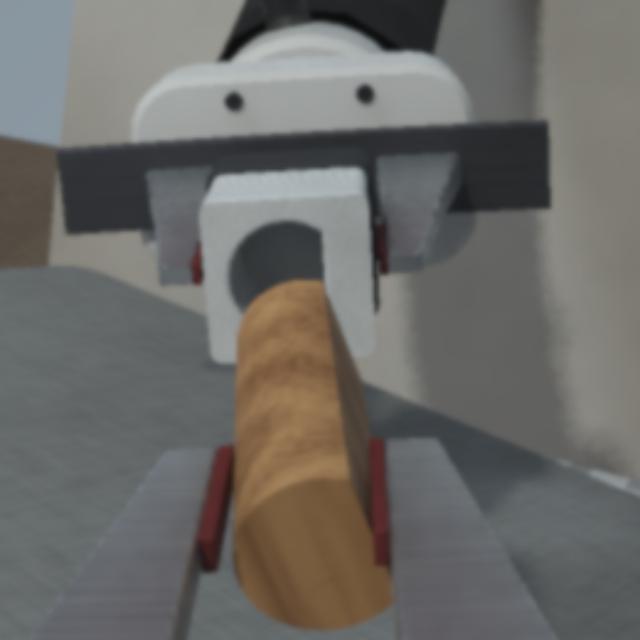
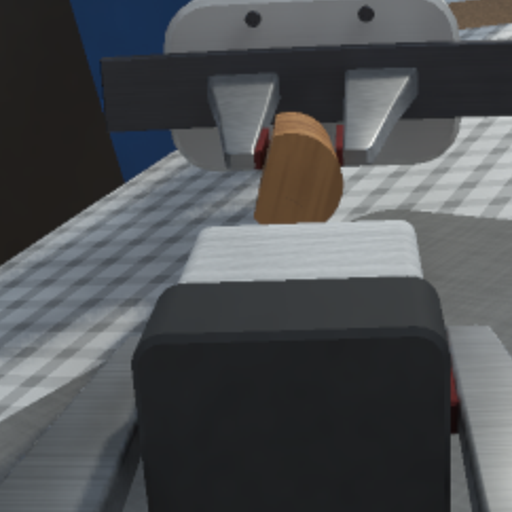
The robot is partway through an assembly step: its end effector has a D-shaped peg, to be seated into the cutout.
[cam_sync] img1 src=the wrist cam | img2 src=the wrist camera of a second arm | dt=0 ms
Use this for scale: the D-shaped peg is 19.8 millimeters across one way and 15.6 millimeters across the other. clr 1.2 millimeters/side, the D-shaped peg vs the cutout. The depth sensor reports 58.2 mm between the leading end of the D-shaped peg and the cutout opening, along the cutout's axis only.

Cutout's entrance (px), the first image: (288, 280)
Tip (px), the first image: (305, 344)
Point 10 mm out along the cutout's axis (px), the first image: (286, 295)
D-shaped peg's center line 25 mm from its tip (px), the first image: (313, 426)
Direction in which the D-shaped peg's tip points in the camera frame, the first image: [-0.02, -0.42, 0.91]
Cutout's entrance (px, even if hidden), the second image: (310, 326)
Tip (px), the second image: (291, 184)
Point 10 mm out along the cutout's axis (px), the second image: (312, 302)
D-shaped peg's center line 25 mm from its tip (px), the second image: (291, 168)
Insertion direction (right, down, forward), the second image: [-0.05, 0.30, -0.95]
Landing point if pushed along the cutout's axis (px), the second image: (272, 288)
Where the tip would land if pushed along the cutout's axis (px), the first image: (314, 247)
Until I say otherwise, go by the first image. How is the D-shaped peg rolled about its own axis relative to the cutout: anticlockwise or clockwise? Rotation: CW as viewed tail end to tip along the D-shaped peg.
Anticlockwise
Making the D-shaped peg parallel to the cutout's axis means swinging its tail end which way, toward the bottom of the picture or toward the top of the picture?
Up
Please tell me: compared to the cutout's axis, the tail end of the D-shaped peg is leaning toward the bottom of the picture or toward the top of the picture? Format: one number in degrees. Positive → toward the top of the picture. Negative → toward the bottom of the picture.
-6.7
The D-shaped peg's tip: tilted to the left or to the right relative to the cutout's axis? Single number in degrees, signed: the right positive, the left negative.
-3.9
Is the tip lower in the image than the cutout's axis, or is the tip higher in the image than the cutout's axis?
Higher
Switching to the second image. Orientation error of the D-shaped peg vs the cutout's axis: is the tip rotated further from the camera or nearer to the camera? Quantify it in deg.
7.5° nearer
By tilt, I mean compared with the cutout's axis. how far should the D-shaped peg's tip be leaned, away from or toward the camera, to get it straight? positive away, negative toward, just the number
+7.5°
